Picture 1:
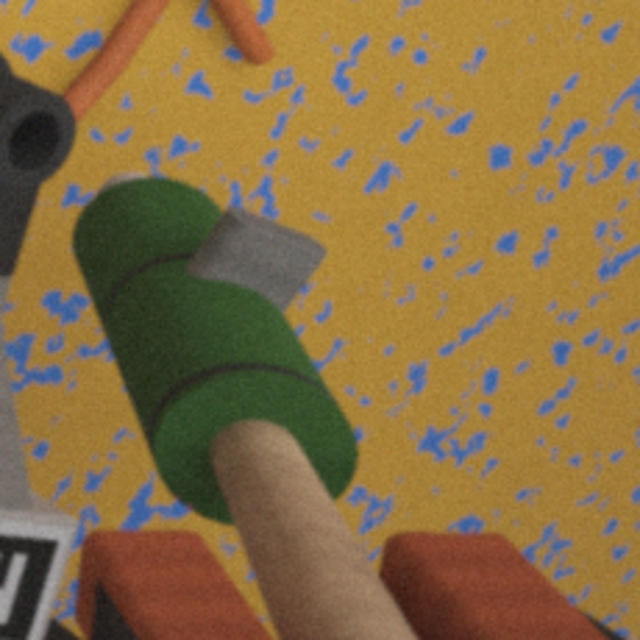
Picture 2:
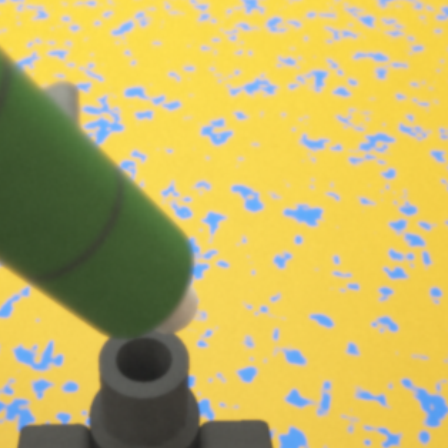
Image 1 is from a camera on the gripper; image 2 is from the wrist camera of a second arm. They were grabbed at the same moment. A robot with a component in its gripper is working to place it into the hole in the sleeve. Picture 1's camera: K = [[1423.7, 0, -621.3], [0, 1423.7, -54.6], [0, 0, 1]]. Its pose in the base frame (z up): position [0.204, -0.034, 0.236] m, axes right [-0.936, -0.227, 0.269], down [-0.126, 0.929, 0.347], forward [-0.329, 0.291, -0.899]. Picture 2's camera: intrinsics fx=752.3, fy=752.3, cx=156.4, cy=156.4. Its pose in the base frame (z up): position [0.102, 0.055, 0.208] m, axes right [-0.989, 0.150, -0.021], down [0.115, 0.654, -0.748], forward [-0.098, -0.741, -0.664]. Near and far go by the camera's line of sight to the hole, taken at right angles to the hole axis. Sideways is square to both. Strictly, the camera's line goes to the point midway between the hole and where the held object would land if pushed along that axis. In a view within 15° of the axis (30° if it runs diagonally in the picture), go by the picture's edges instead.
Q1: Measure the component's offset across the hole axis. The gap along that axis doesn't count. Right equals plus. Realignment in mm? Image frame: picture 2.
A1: -3 mm
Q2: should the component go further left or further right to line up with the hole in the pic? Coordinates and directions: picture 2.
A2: further left
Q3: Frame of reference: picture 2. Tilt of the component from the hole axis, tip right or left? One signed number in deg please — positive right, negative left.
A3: 29.3
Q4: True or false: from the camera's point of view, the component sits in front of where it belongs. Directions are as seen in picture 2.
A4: True
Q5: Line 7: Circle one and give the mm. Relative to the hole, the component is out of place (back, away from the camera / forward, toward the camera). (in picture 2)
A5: Forward, toward the camera, 1 mm
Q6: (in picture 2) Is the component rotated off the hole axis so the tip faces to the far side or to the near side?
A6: far side
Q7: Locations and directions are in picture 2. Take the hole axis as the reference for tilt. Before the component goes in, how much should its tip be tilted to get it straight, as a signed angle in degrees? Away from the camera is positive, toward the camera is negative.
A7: -16.5°
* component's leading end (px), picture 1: (129,198)
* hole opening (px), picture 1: (34,141)
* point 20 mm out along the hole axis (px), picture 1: (213,234)
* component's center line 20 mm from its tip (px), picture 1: (190,322)
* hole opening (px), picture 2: (143,359)
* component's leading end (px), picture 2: (174,308)
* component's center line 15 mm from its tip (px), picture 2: (92,239)
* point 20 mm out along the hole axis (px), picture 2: (142,219)
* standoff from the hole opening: 9 mm
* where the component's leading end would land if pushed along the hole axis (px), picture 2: (172,367)
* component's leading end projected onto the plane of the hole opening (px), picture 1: (52,158)
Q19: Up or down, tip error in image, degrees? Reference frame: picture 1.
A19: Up 18.4°
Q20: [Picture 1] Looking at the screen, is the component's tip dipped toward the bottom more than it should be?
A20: No
